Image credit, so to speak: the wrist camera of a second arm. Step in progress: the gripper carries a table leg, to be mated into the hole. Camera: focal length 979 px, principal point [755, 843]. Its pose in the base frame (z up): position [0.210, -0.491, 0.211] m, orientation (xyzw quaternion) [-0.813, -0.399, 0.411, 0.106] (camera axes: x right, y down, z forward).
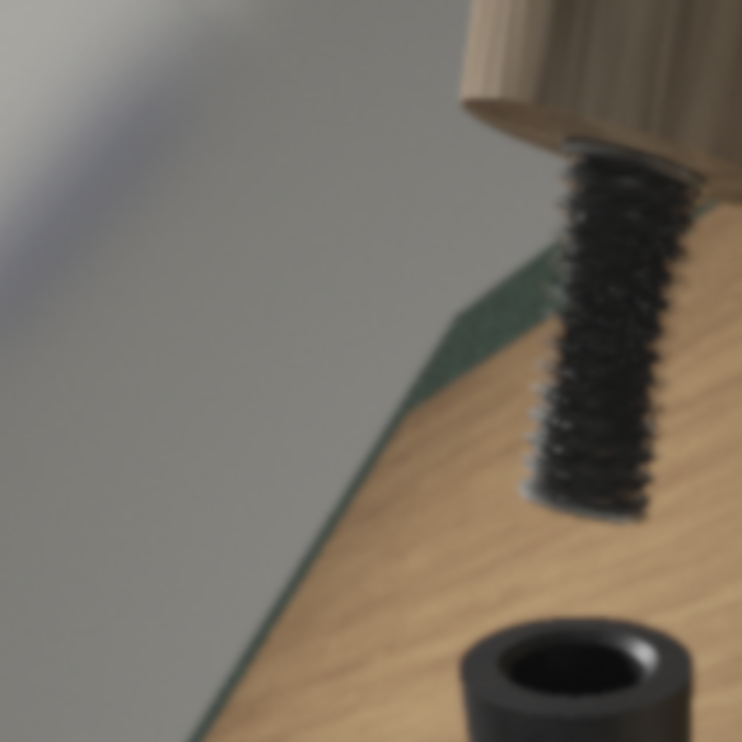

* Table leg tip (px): [584, 508]
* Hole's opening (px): [578, 661]
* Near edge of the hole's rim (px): [579, 692]
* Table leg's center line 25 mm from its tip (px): [645, 103]
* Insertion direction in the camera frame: [-0.05, 0.81, 0.58]
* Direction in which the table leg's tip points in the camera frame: [-0.23, 0.87, 0.43]
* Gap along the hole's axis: 10.4 mm
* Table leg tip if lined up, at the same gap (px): [570, 525]
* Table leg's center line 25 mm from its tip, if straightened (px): [564, 81]
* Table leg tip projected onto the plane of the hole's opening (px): [590, 639]
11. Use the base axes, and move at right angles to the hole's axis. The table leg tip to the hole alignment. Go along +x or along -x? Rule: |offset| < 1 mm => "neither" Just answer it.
+x
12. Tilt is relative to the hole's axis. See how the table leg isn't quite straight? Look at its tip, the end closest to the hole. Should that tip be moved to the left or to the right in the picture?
Right
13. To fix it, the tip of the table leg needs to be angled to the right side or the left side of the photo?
It needs to be angled to the right side.
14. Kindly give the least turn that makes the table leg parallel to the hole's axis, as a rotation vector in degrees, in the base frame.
[13, 4, -3]
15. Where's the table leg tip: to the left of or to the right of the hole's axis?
Right
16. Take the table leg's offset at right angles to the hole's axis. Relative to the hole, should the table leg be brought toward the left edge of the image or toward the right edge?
It should be brought toward the left edge.
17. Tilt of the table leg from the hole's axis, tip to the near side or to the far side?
Near side
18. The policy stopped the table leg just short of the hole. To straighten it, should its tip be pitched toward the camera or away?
Its tip should be pitched away from the camera.
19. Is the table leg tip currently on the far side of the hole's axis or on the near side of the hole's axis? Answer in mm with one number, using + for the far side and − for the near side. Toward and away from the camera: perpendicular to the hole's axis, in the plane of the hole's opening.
4.0
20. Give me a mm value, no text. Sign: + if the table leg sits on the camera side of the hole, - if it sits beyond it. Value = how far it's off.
-4.0
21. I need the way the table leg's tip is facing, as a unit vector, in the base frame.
[0.09, -0.81, -0.58]
